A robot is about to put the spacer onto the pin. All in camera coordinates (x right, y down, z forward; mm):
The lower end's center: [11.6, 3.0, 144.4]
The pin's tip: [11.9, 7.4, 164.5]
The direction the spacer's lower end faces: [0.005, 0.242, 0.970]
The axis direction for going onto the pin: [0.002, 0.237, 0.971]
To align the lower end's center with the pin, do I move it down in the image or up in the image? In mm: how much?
Up, 1 mm
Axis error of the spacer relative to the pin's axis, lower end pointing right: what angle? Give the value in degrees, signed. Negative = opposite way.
0
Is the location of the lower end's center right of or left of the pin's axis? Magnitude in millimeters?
0 mm
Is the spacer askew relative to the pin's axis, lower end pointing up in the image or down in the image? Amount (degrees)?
0°
